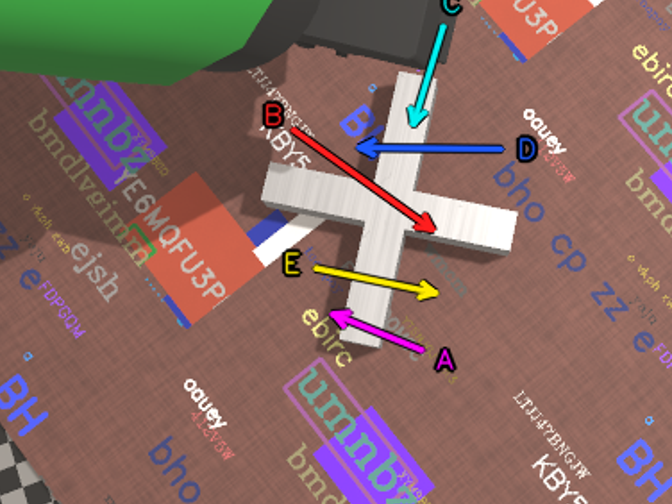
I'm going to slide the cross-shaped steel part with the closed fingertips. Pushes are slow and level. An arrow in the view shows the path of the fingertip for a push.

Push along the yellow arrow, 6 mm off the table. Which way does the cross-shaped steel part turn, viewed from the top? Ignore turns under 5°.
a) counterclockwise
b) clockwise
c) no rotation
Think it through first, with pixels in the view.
The push goes from (315, 268) to (435, 292).
In the view, it goes mostly right.
The center of mass is at (390, 209).
The push's line passes below the center of mass.
Pushing right, below the center of mass, turns it counterclockwise.
Answer: a
